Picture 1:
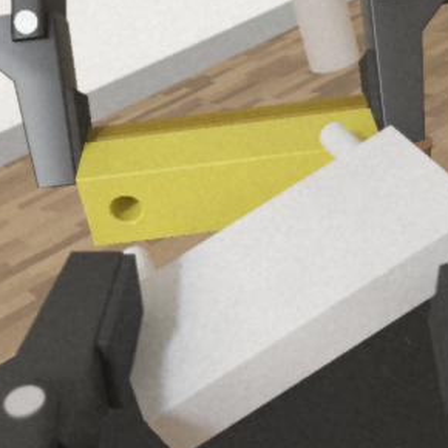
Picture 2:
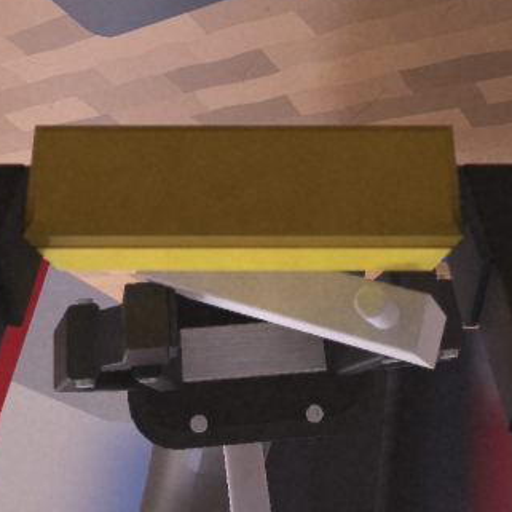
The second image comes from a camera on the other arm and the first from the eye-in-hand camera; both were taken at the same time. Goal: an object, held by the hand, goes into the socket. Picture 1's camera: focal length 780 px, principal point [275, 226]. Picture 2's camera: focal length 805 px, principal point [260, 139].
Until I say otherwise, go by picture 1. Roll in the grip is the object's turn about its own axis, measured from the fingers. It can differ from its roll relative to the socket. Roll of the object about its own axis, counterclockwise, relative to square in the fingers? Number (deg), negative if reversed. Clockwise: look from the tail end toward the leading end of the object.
23

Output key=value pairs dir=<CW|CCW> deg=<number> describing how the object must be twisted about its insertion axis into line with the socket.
dir=CW deg=18

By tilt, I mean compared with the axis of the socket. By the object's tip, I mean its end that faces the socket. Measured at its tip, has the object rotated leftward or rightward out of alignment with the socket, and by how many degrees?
Leftward, 18°

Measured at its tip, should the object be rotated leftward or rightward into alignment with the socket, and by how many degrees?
Rightward, 18°

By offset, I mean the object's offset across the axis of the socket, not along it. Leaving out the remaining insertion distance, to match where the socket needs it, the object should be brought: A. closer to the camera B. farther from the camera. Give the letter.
B

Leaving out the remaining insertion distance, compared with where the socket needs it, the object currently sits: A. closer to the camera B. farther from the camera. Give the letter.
A
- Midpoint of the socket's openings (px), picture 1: [234, 196]
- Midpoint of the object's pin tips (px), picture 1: [233, 195]
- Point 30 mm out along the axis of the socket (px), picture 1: [239, 290]
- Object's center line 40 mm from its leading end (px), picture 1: [322, 322]
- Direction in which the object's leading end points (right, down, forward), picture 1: [-0.38, -0.52, 0.77]
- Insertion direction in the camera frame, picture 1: [-0.07, -0.58, 0.81]
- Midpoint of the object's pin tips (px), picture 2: [248, 268]
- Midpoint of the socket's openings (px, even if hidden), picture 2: [245, 221]
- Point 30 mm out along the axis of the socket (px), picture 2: [248, 261]
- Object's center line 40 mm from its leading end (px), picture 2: [307, 305]
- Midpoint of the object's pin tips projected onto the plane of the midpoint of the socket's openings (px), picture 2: [247, 257]
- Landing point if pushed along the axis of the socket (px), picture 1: [232, 170]
